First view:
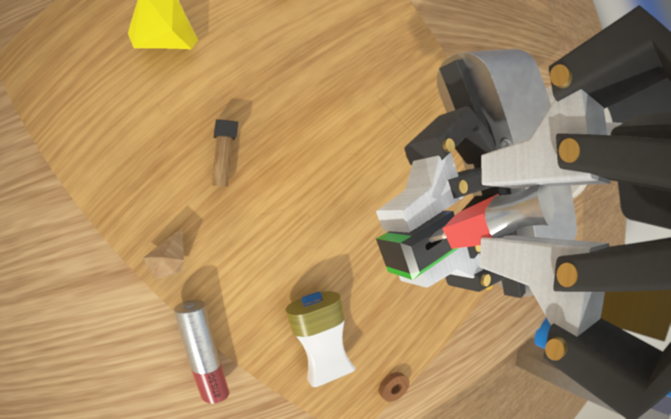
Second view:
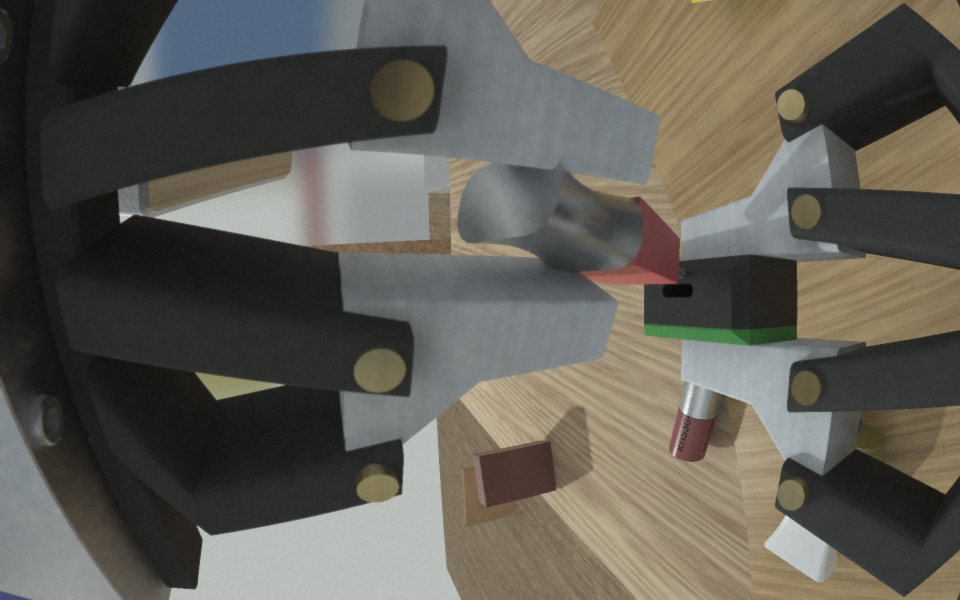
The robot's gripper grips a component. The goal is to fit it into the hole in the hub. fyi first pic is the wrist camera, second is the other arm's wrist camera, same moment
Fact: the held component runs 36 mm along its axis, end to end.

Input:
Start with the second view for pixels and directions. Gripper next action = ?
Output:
Swing the component's rear end 11 deg toward the bottom of the picture and 18 deg away from the viewer, pivoting on its leading end. Move the component 2.4 mm toward the bottom of the picture and 0.5 mm toward the viewer. Then guide it straight in.
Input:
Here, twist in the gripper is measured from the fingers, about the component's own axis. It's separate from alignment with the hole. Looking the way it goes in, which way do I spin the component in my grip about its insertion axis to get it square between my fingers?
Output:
Clockwise
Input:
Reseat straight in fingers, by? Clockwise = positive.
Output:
+24°
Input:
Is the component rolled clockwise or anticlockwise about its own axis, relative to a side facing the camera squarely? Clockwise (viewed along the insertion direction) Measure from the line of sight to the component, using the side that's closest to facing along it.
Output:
Anticlockwise
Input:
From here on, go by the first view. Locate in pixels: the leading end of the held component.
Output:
[432, 236]
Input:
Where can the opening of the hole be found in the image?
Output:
[433, 242]
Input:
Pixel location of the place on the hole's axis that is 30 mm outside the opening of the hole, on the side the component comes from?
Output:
[514, 254]
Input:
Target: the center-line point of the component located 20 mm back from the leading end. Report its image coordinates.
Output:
[491, 219]
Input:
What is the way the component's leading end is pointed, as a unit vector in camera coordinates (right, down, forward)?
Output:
[-0.57, 0.28, 0.77]
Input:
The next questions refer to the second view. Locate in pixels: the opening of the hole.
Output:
[677, 290]
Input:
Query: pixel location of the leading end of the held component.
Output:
[670, 275]
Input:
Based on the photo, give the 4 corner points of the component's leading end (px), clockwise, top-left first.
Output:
[656, 272], [685, 271], [685, 278], [656, 279]
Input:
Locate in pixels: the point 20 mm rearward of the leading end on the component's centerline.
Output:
[598, 240]
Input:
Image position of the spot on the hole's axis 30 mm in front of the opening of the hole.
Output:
[503, 288]
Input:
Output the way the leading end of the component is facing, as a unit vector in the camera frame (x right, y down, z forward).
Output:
[0.77, 0.18, 0.62]
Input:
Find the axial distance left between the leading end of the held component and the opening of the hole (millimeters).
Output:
1.0
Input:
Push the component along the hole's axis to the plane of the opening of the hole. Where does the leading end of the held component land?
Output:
[675, 275]
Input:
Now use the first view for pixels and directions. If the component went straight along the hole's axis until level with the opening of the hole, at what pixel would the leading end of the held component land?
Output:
[430, 236]
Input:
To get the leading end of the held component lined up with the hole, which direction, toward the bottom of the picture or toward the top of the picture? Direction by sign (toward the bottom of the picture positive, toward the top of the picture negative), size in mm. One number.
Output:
1.9
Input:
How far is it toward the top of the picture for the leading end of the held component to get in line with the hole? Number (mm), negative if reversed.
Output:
-1.9
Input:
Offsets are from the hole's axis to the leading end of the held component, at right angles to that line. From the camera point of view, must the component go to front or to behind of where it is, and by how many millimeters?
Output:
To behind, 1.6 mm
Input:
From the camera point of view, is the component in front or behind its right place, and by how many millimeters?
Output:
In front, 1.6 mm
